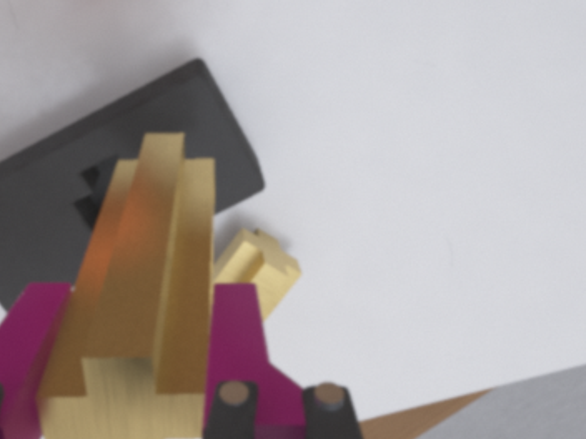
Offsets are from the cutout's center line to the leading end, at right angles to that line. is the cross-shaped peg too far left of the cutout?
no
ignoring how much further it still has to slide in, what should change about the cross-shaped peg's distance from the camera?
make it farther
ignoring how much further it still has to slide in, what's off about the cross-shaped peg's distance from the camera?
it's too close
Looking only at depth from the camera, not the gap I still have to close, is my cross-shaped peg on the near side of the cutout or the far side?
It's on the near side.
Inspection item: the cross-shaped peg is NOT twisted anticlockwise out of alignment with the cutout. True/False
True
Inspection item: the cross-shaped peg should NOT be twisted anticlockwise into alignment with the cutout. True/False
False
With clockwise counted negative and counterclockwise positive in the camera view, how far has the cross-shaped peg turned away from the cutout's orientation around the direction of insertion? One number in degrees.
-27°
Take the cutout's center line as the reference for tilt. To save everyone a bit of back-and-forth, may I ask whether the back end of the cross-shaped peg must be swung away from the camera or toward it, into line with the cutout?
Toward
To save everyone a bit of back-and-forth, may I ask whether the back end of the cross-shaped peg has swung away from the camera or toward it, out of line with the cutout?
Away
